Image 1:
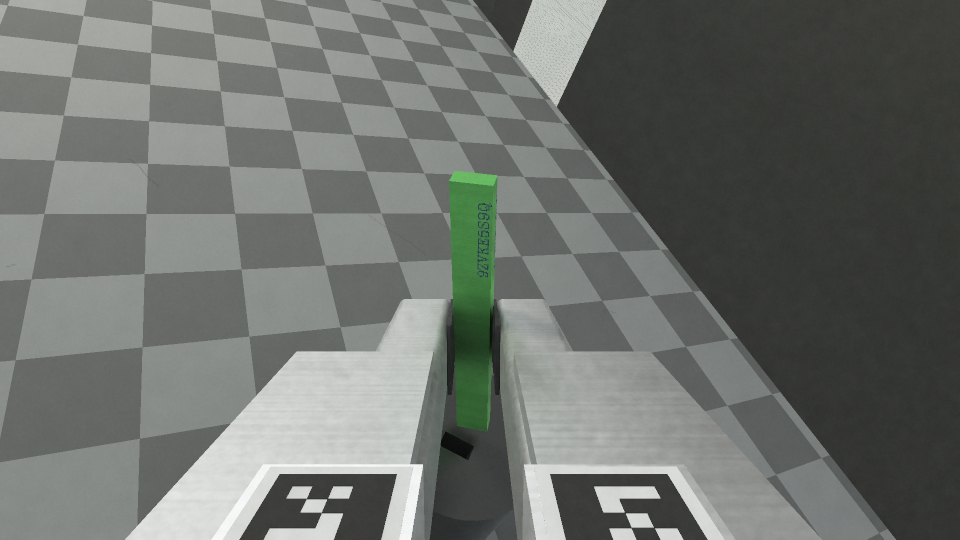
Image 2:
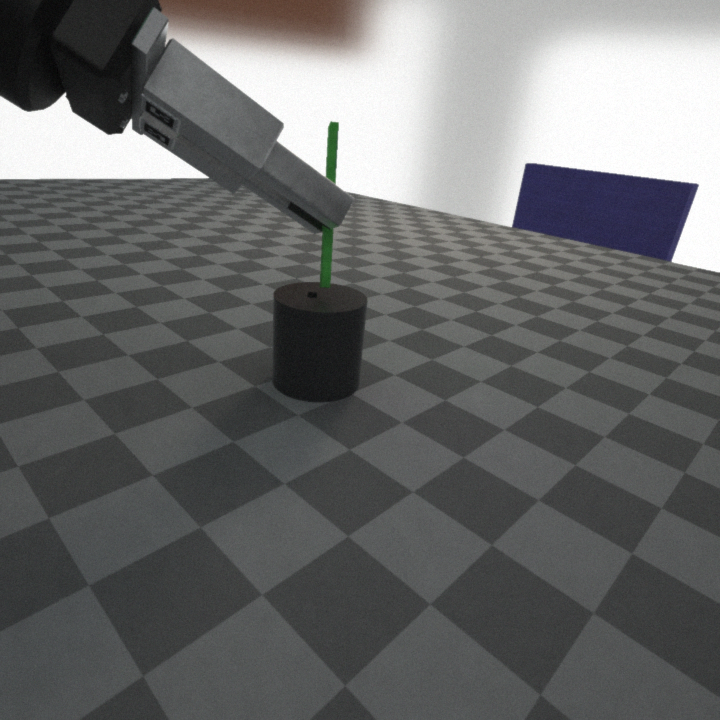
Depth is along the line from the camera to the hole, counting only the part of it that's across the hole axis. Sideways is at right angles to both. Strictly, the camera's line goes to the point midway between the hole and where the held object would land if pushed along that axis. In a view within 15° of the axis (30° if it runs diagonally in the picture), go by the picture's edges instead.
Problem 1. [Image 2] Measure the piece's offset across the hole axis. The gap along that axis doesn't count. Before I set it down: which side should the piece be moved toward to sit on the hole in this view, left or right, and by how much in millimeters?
Left, 6.4 millimeters
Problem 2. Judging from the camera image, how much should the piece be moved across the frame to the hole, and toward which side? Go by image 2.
6.4 mm toward the left
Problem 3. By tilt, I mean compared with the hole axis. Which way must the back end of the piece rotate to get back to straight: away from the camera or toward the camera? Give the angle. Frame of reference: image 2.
Toward the camera, 19°
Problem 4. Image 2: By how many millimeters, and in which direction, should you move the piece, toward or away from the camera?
1.4 mm away from the camera
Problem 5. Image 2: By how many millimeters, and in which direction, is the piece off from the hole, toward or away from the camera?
1.4 mm toward the camera
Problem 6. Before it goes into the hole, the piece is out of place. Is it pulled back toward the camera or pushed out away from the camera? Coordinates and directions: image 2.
Pulled back
